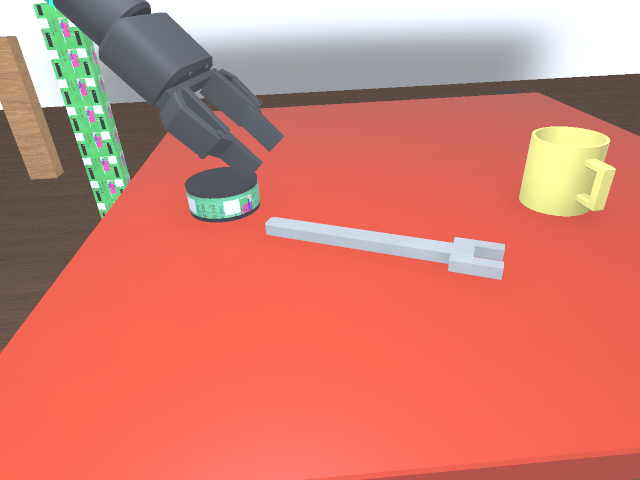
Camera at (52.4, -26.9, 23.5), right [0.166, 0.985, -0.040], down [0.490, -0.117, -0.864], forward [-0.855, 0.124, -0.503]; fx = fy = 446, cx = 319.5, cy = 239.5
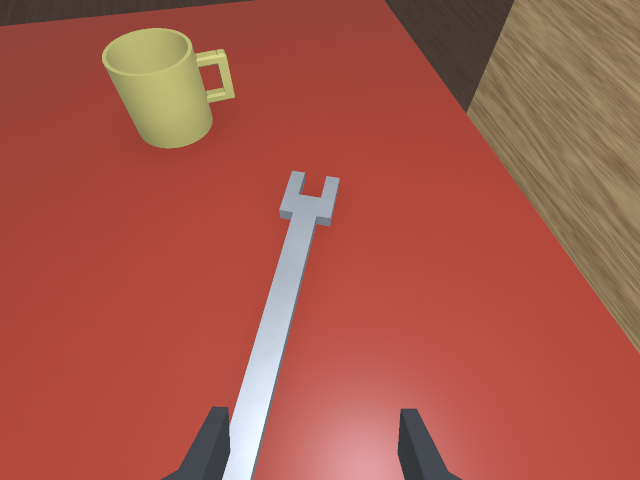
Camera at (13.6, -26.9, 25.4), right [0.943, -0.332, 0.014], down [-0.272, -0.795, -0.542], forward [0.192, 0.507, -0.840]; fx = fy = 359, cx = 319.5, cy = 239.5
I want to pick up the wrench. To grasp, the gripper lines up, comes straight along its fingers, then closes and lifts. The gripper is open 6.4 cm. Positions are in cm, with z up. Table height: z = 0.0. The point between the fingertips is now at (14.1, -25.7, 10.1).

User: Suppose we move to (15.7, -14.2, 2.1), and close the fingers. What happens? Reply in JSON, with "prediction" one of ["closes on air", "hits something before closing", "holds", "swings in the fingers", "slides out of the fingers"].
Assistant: {"prediction": "closes on air"}
